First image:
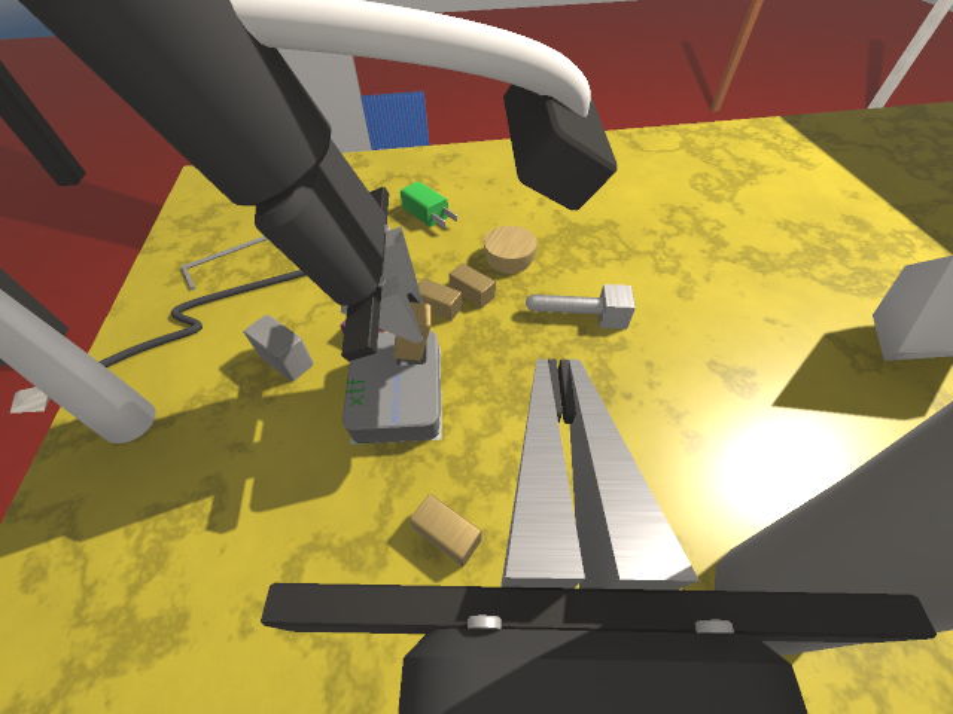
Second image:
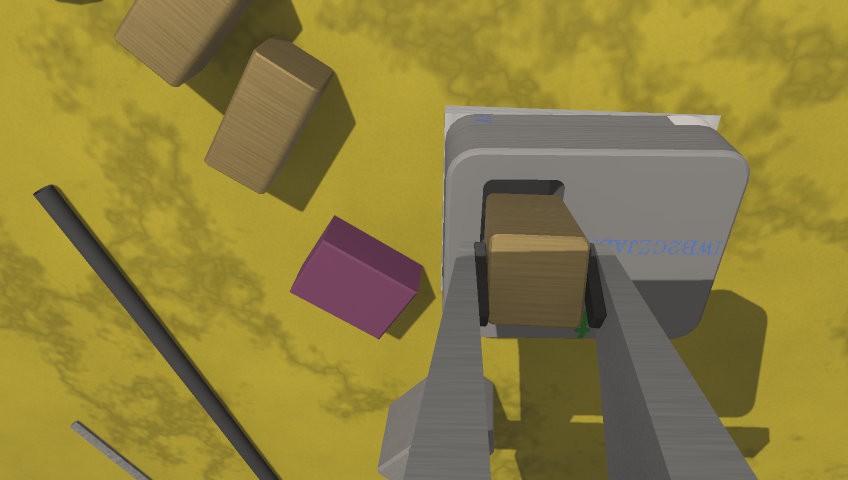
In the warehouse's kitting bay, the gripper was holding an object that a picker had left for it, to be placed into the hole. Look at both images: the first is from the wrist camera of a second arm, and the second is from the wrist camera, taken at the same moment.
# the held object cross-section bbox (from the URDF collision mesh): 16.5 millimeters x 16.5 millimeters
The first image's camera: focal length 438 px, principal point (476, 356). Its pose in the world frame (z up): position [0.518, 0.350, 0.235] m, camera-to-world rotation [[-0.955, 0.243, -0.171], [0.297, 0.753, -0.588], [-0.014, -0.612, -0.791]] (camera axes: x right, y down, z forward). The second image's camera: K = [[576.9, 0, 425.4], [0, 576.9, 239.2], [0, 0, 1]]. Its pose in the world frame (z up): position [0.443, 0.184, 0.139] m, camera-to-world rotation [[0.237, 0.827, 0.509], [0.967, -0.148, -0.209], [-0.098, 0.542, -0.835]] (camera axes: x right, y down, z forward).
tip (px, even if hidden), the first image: (408, 348)
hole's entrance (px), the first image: (411, 352)
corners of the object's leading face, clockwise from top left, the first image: (395, 337), (421, 340), (420, 360), (394, 357)
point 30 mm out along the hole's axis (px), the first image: (404, 322)
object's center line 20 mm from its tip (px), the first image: (413, 327)
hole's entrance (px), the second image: (521, 215)
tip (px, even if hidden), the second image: (522, 230)
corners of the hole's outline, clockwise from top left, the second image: (483, 179), (566, 180), (555, 248), (479, 247)
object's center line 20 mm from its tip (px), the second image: (530, 259)
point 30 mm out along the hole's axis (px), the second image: (541, 298)
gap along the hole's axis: 3.8 mm
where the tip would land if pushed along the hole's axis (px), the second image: (519, 221)
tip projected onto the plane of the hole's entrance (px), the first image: (408, 352)

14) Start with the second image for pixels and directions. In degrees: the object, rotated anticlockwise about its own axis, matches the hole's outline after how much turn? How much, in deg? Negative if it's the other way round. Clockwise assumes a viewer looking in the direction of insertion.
0

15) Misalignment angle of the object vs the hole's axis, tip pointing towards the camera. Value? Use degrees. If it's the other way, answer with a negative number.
-16

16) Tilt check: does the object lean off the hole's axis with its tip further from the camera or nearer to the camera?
further

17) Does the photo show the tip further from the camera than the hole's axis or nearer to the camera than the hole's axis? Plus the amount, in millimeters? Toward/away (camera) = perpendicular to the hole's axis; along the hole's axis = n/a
1.6 mm further

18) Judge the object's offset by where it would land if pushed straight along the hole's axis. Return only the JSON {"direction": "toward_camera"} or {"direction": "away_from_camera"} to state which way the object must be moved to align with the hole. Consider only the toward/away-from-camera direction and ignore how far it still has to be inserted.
{"direction": "toward_camera"}
